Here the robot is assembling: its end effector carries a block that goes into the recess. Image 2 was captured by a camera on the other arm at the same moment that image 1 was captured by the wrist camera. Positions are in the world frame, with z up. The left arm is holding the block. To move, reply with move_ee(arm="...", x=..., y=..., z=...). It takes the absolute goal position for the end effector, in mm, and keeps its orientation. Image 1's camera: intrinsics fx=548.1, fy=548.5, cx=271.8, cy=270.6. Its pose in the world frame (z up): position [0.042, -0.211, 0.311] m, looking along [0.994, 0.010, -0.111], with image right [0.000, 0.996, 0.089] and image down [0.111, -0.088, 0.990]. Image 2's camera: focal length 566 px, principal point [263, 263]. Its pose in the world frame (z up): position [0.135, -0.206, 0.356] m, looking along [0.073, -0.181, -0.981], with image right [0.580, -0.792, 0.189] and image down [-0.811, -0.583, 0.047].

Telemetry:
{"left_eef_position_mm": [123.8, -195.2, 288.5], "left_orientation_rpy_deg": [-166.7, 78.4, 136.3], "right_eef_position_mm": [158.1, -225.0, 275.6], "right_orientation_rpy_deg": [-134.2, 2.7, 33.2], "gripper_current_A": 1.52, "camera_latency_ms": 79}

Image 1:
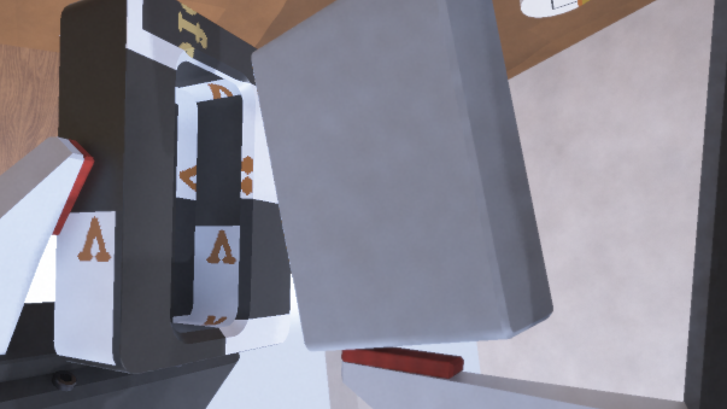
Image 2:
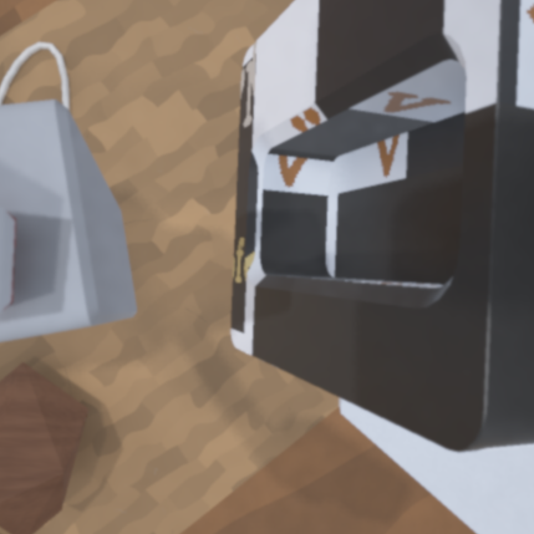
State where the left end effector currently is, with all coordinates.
[123.8, -195.2, 288.5]

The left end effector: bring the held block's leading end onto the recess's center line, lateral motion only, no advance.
move_ee(arm="left", x=130.1, y=-190.8, z=286.5)

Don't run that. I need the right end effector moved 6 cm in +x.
move_ee(arm="right", x=218.1, y=-225.0, z=275.6)
